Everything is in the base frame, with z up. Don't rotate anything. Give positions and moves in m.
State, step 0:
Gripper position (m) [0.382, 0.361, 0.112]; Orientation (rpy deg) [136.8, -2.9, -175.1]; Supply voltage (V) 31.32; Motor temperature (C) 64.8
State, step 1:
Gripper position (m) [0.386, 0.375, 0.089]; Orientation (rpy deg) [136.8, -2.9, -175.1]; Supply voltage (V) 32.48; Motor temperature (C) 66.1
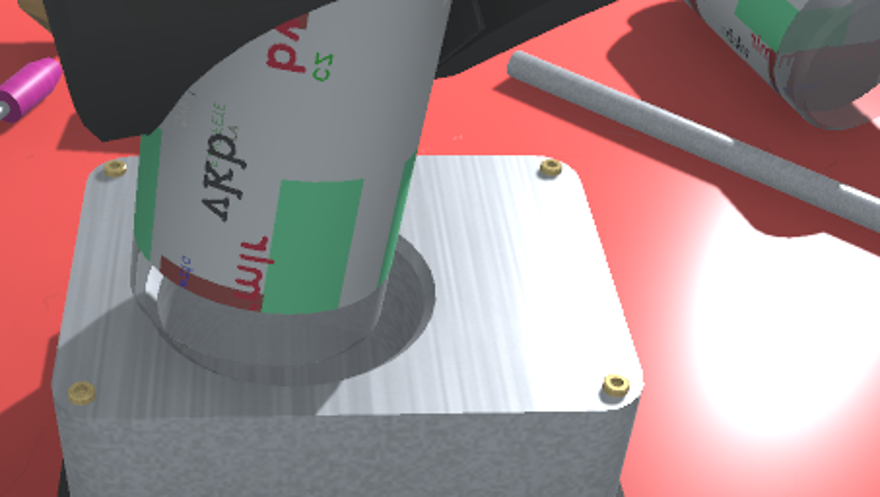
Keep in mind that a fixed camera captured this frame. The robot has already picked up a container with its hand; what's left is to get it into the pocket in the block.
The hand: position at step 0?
[0.382, 0.361, 0.112]
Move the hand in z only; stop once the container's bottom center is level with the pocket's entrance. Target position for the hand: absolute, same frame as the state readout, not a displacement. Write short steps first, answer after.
Now at [0.386, 0.375, 0.089]
Move by [0.000, 0.000, -0.005]
x: 0.386 + 0.000 = 0.386
y: 0.375 + 0.000 = 0.375
z: 0.089 - 0.005 = 0.084
Answer: [0.386, 0.375, 0.084]
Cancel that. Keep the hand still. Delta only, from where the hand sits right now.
[0.000, 0.000, 0.000]
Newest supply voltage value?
32.48 V
